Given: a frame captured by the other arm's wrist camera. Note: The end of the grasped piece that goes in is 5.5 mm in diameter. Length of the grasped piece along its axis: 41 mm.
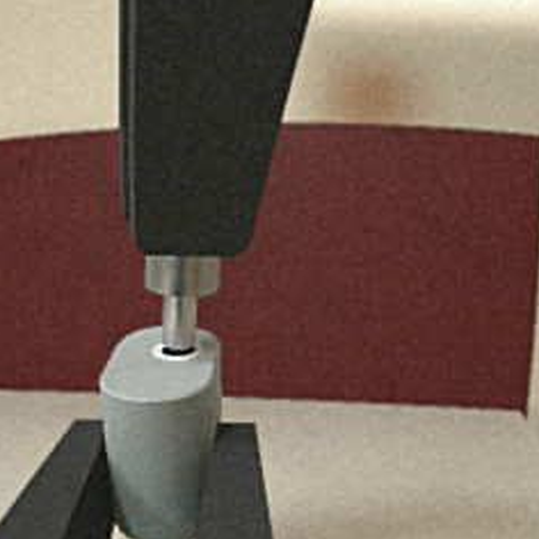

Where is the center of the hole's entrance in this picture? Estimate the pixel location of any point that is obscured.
(178, 350)
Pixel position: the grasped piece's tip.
(177, 347)
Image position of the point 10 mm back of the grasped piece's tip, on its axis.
(181, 291)
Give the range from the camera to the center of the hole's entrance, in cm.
12.4 cm
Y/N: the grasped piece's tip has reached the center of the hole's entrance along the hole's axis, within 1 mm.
Yes
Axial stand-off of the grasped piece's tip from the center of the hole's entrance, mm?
0 mm
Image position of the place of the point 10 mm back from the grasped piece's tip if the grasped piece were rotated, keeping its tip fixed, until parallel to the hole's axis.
(175, 291)
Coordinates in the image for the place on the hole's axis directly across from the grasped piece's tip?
(178, 347)
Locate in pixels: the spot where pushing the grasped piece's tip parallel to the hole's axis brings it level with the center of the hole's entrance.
(178, 350)
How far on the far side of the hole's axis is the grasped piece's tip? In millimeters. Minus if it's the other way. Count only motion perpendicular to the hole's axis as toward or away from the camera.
0
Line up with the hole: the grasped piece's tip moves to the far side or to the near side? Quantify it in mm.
0 mm
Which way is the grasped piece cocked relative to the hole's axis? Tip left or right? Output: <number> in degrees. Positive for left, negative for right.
5.1
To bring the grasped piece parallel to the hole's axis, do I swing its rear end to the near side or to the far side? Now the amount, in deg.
0.0 deg
